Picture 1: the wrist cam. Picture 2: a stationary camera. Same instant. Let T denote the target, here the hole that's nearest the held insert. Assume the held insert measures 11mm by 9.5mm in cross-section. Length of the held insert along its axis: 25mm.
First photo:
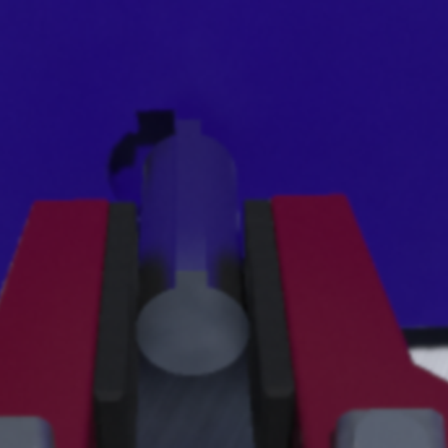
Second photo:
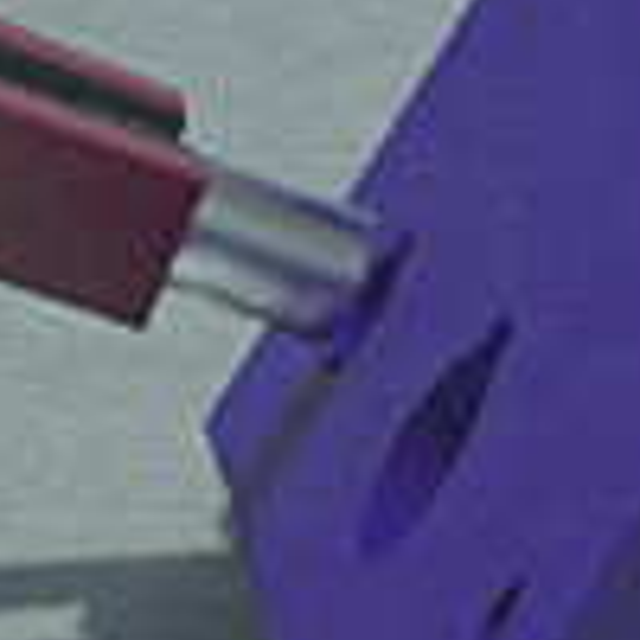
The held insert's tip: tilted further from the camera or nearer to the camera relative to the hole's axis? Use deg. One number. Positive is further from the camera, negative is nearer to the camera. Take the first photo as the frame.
-9
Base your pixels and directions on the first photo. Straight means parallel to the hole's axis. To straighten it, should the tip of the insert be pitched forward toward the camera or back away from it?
The tip should be pitched back away from the camera.
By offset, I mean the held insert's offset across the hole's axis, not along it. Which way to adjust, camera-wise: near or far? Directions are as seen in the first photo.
Far.
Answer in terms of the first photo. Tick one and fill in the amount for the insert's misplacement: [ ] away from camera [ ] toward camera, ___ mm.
Toward camera, 1 mm
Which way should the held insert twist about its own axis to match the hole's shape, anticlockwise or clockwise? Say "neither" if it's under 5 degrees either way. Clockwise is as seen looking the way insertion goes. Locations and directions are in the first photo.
neither
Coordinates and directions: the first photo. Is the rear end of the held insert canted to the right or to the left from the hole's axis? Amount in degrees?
0 degrees
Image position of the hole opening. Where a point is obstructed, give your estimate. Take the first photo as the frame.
(158, 174)
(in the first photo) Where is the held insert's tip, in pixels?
(189, 173)
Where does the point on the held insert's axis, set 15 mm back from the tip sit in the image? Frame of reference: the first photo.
(190, 260)
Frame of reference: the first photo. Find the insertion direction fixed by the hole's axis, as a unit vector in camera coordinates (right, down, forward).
[0.00, -0.33, 0.95]
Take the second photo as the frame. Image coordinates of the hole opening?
(362, 310)
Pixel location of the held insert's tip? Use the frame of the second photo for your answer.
(344, 290)
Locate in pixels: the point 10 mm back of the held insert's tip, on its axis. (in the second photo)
(228, 246)
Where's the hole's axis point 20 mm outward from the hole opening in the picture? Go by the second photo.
(149, 186)
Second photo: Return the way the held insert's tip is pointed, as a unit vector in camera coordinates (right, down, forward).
[0.91, 0.37, 0.21]
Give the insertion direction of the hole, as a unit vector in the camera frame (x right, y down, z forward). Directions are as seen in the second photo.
[0.83, 0.51, 0.22]
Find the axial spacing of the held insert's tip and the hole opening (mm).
3 mm
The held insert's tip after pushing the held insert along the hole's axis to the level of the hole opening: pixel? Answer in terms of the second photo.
(375, 308)
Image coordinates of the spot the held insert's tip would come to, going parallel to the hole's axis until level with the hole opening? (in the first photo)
(189, 162)
